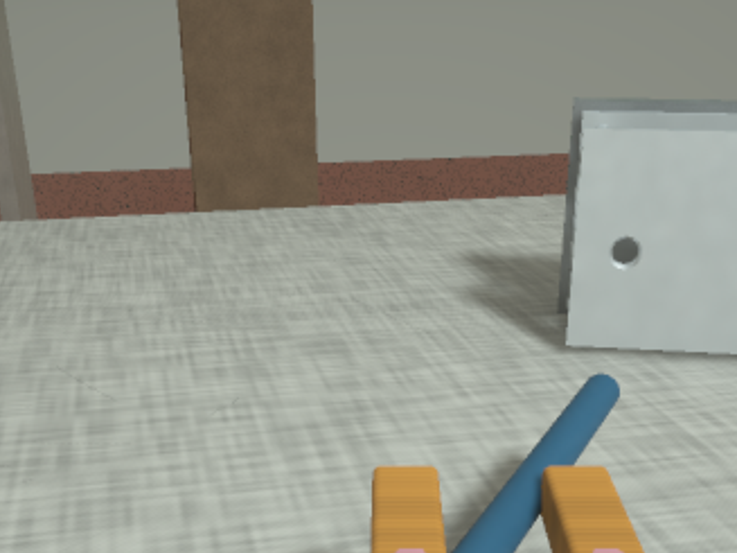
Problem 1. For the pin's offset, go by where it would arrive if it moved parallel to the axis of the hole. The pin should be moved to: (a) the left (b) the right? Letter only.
b
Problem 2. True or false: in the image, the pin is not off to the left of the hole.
False
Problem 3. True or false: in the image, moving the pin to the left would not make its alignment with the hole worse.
False
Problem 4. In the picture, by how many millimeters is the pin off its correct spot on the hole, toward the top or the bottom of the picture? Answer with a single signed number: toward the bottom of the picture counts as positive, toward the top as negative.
+4.2 mm
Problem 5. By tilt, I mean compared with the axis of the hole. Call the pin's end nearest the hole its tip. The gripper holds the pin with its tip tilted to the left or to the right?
The tip is tilted to the right.
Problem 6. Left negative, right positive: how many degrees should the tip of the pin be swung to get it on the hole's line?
-15°
